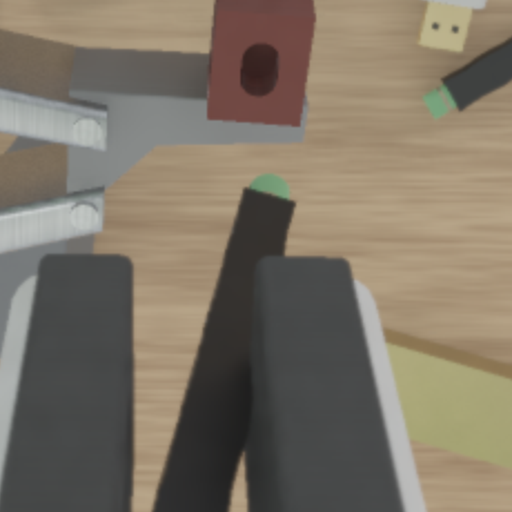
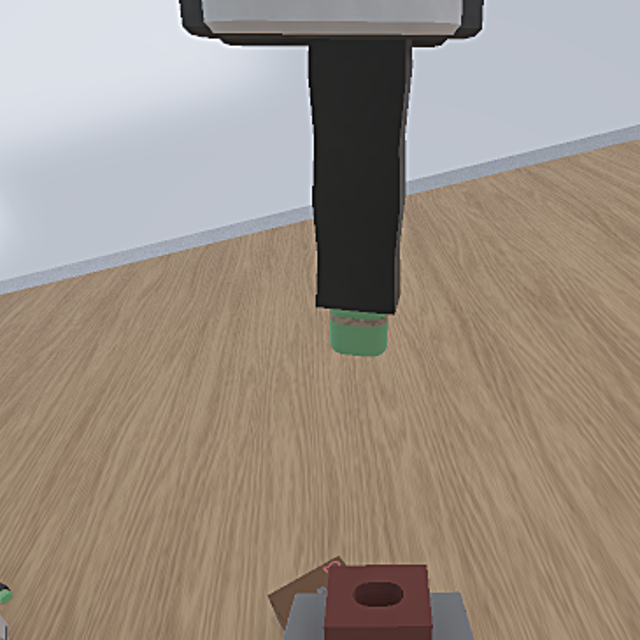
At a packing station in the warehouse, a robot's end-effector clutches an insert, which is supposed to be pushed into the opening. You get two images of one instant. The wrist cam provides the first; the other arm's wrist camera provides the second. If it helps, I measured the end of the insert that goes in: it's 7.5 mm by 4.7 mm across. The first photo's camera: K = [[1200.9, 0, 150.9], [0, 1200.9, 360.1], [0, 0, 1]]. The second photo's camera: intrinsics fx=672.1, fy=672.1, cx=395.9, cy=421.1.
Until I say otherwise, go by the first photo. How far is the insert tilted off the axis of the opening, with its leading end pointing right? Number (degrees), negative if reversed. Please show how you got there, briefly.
Leading end at [266, 200]
50 mm back along its center line: [191, 501]
If it were straight, that would be at [280, 500]
The difference has a component of 89.8 px left
At about 12.32 px/mm, that's 89.8 / 12.32 = 7.3 mm
Its rear end leans asin(7.3 / 50) = 8° that way, so its leading end points right
Answer: 8

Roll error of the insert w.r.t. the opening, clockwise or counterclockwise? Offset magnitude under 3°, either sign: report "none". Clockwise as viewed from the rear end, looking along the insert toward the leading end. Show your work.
Across its leading end, its midline runs from [246, 195] to [286, 206]
Matched to the opening, that would run from [246, 197] to [286, 203]
So it's rolled about 9° clockwise
Answer: Clockwise

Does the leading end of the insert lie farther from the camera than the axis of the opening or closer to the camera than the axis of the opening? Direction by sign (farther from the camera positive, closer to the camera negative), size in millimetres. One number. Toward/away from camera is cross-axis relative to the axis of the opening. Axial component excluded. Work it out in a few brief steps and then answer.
The first photo: leading end at [266, 200], opening at [259, 70]
The second photo: leading end at [358, 346], opening at [378, 594]
Let g be the gap along the axis, d the offset away from the first photo's camera, and s the offset to the right in the first photo
s ≈ 0.1 mm
In the first photo it looks 14.5 mm out along the axis: 0.39 g + 0.92 d = 14.5
In the second photo it looks 31.2 mm out along the axis: 0.72 g + 0.11 d + 0.68 s = 31.2
Solving: g = 43.7 mm, d = -2.7 mm
Answer: -2.7

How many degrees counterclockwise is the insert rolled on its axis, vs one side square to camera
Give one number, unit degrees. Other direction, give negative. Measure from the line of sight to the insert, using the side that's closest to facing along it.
-3

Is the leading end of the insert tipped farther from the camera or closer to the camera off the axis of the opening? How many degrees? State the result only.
0°

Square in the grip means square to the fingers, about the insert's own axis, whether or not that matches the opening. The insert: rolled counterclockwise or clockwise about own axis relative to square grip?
Clockwise
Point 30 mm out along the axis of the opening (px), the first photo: [264, 165]
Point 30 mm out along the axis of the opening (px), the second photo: [377, 435]
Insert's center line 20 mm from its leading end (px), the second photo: [360, 193]
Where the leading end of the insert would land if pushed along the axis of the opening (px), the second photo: [363, 595]
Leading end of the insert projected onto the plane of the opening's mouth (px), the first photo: [259, 53]

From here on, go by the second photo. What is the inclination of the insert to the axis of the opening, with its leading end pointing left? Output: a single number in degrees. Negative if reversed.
2

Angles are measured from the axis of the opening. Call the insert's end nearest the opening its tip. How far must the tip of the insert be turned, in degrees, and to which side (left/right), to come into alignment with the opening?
2 degrees, right
